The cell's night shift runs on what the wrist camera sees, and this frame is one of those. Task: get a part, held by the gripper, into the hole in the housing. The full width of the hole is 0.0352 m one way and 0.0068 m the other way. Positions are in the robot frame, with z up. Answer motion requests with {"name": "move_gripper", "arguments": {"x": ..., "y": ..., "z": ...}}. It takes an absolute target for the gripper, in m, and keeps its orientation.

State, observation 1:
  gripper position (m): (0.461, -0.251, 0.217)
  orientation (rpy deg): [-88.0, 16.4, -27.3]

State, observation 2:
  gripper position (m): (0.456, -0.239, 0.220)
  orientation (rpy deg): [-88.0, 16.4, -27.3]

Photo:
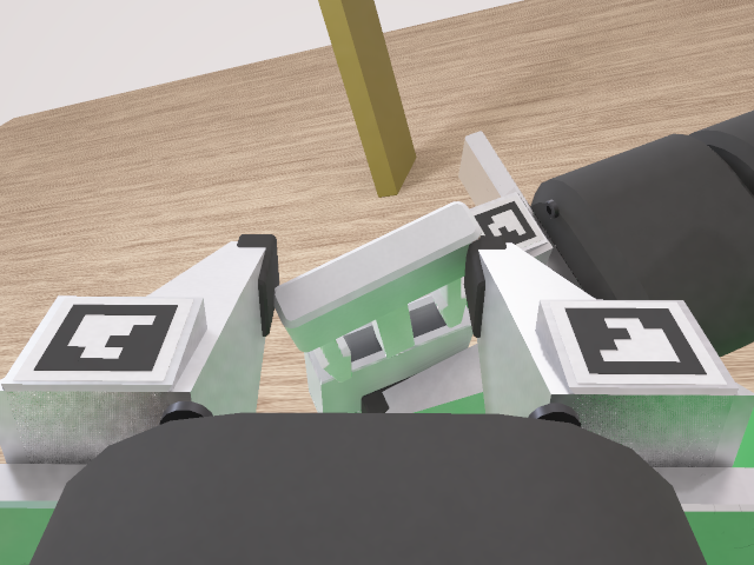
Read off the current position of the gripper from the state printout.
(0.456, -0.239, 0.220)
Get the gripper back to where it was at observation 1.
{"name": "move_gripper", "arguments": {"x": 0.461, "y": -0.251, "z": 0.217}}
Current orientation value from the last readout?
[-88.0, 16.4, -27.3]
